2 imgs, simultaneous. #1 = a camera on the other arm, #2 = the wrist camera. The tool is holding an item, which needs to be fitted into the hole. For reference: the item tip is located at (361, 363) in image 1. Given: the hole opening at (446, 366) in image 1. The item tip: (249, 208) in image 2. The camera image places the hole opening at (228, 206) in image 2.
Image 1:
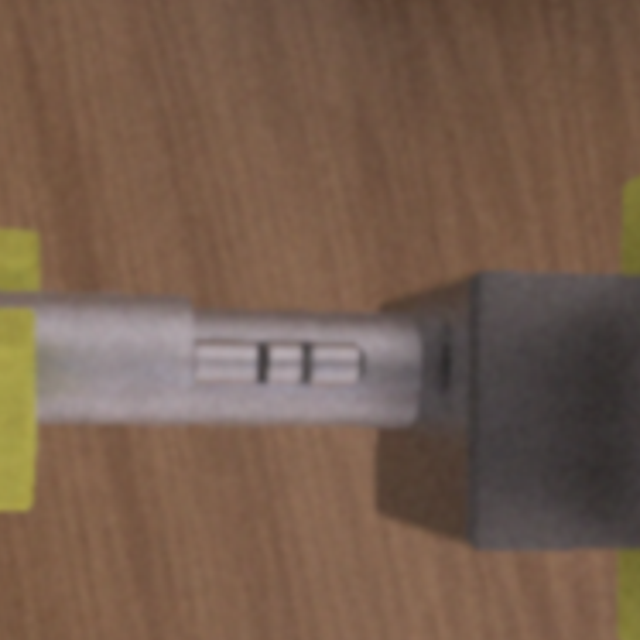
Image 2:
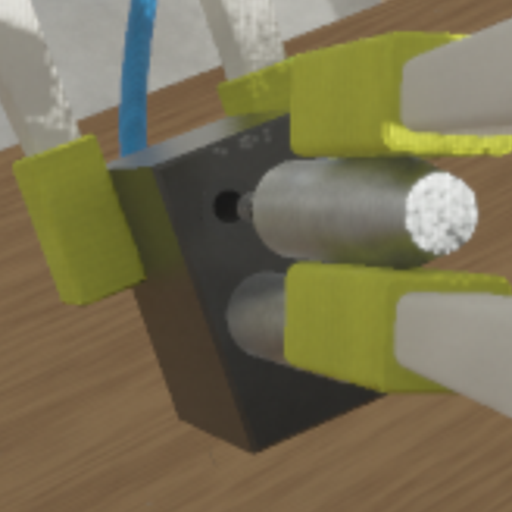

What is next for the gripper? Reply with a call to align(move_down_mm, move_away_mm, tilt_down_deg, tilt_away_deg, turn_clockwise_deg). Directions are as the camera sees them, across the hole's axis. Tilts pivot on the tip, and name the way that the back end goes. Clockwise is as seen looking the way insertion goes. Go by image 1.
align(0.1, -0.1, 0, 0, 0)
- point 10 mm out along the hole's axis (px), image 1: (325, 364)
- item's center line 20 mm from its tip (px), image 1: (110, 359)
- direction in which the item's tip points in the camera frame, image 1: [0.98, 0.02, 0.21]
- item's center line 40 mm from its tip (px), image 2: (414, 212)
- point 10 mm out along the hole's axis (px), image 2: (259, 207)
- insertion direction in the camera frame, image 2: [-0.23, 0.00, 0.97]
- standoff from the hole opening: 7 mm
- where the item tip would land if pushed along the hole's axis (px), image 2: (228, 207)
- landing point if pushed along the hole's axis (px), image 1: (445, 365)
